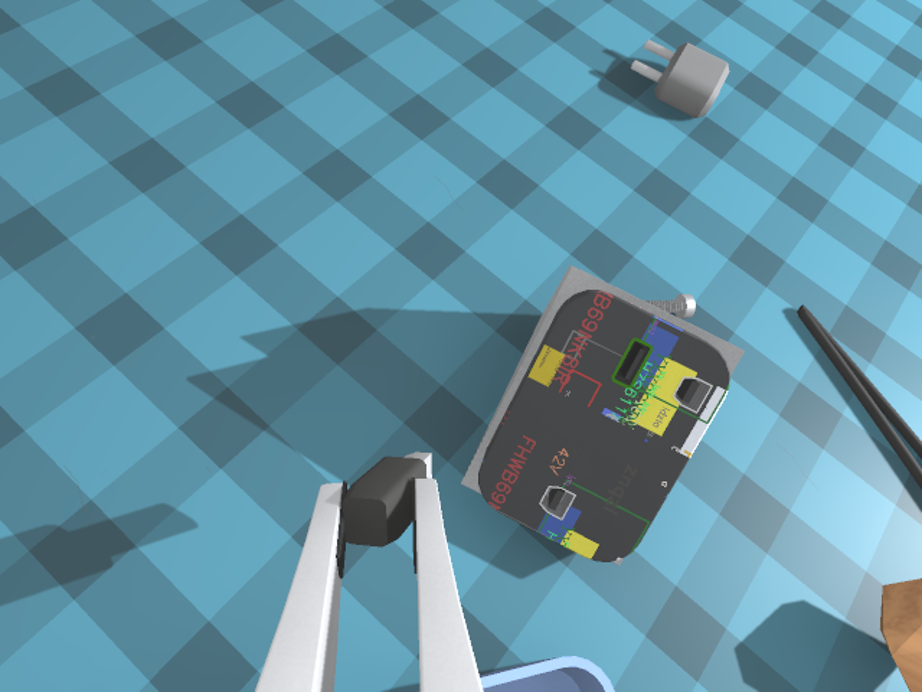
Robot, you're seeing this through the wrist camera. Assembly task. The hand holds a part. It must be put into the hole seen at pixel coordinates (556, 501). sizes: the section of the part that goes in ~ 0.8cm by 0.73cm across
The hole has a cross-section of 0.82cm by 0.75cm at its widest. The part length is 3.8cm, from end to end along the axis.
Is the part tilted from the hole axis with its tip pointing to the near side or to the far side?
near side
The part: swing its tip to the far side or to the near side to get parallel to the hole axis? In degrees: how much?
2 deg to the far side
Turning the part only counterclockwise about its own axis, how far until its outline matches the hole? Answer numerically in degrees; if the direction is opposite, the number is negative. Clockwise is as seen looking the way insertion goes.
-27
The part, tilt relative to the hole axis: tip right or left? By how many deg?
6 deg right
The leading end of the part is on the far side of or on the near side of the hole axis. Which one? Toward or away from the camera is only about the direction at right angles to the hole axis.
near side
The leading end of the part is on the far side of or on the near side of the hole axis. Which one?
near side
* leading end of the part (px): (419, 466)
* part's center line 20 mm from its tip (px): (393, 492)
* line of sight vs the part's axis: 26 deg
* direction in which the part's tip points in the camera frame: [0.25, -0.14, 0.96]
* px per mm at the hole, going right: 3.4
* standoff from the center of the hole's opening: 19.6 mm
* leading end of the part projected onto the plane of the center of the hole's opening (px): (432, 445)
